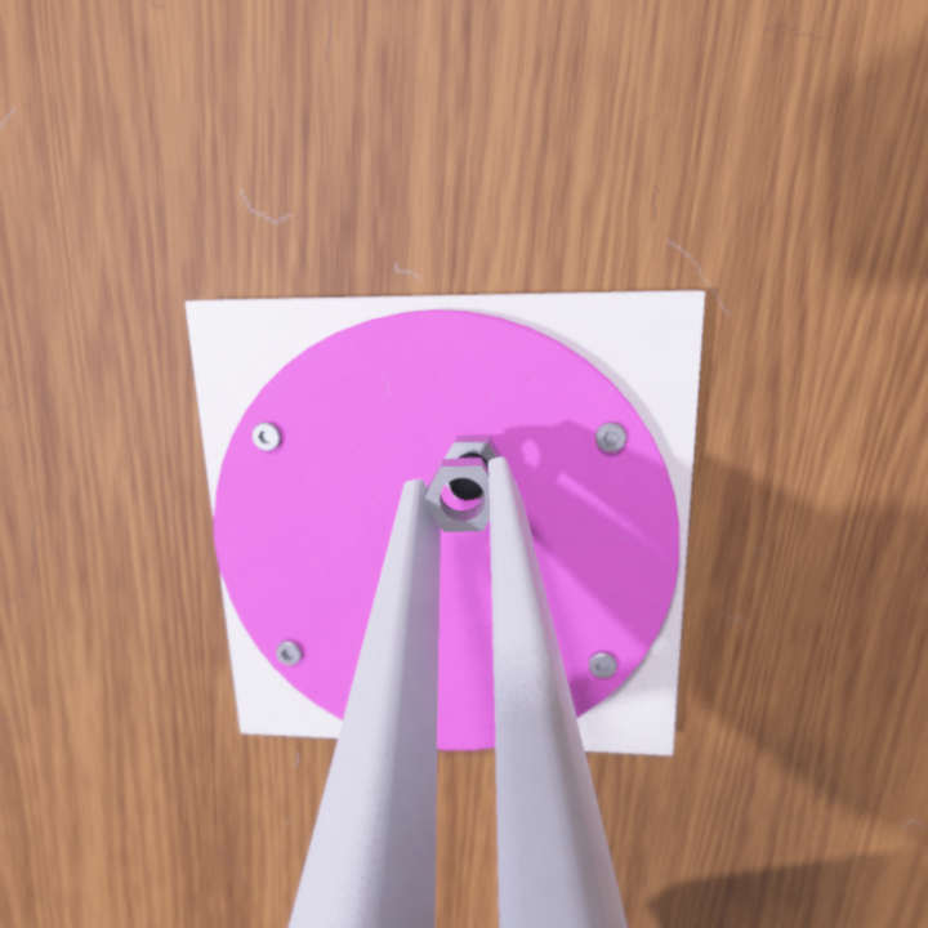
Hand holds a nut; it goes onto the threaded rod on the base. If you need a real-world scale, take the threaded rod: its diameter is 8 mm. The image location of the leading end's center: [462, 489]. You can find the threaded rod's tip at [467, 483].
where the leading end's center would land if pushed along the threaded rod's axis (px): [465, 480]
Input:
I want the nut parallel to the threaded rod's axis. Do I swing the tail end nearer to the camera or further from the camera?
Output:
further
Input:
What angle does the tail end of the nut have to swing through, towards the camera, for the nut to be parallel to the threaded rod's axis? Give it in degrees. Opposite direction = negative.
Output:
-4
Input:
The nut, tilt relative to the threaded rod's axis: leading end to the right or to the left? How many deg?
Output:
5° left
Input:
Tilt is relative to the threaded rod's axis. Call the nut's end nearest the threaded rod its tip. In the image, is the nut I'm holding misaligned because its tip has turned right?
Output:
No
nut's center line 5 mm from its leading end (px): [462, 496]
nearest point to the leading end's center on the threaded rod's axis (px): [463, 493]
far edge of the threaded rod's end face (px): [461, 500]
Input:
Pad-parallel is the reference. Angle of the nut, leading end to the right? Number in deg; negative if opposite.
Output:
-9
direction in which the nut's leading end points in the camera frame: [0.00, -0.24, 0.97]
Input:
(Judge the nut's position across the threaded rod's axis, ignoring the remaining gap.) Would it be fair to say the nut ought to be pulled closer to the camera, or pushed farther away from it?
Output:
pushed
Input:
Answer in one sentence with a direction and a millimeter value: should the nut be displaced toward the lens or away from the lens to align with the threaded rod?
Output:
It should be displaced 0.7 mm away from the lens.
